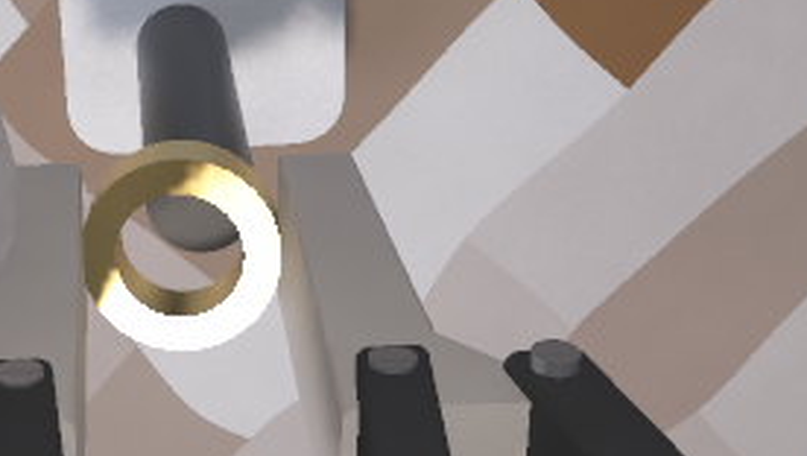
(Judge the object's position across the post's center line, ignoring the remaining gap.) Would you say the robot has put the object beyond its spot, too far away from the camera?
Yes
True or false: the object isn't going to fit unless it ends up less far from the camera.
True
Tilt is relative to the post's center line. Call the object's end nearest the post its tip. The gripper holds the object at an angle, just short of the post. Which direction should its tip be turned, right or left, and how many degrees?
Left, 4 degrees
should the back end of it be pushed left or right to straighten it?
right
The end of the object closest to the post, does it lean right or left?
It leans right.
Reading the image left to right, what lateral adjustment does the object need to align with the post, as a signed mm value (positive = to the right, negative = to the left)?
+3.0 mm
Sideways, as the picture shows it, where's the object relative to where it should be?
Too far left
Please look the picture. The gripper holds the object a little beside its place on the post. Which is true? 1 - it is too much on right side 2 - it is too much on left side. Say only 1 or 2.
2
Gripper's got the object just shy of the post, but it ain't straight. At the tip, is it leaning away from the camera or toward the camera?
Away
